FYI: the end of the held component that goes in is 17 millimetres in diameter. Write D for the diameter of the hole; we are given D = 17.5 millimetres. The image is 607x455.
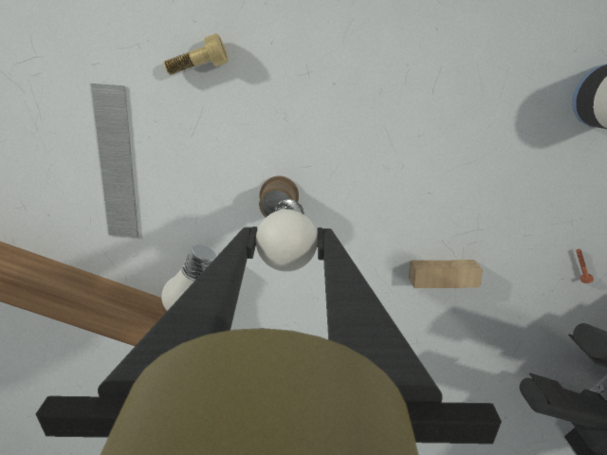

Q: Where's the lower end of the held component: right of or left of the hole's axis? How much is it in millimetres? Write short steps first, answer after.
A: Leading end at (289, 213), hole at (276, 205)
Gap along the axis ≈ 17.0 mm
Pushed straight in, it lands at (290, 204)
Its miss has a component of 13.2 px right
Scale that way ≈ 1.74 px/mm
Offset = 13.2 / 1.74 = 7.6 mm
=> right, 7.6 mm
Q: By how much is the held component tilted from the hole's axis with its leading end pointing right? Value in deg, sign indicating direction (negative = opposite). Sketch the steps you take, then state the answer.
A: Leading end at (289, 213)
30 mm back along its center line: (287, 236)
If it were straight, that would be at (285, 234)
The difference has a component of 1.7 px right
At about 2.16 px/mm, that's 1.7 / 2.16 = 0.8 mm
Its rear end leans asin(0.8 / 30) = 2° that way, so its leading end points left
=> -2
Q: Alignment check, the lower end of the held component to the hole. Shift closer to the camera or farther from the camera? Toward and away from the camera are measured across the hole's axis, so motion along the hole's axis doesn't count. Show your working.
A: Leading end at (289, 213), hole at (276, 205)
Gap along the axis ≈ 17.0 mm
Pushed straight in, it lands at (290, 204)
Its miss has a component of 3.8 px closer to the camera
Scale that way ≈ 1.66 px/mm
Offset = 3.8 / 1.66 = 2.3 mm
=> farther
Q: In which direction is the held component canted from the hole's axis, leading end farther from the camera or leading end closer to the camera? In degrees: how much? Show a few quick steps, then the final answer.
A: Leading end at (289, 213)
30 mm back along its center line: (287, 236)
If it were straight, that would be at (285, 234)
The difference has a component of 1.2 px farther from the camera
At about 2.0 px/mm, that's 1.2 / 2.0 = 0.6 mm
Its rear end leans asin(0.6 / 30) = 1° that way, so its leading end points closer to the camera
=> closer, 1°
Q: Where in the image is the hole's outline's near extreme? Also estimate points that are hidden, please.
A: (279, 190)
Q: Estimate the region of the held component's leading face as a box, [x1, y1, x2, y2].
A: [274, 200, 303, 226]
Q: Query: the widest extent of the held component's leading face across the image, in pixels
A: 29 px
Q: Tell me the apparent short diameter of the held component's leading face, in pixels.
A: 27 px
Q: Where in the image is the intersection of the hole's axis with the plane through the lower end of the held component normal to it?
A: (274, 214)
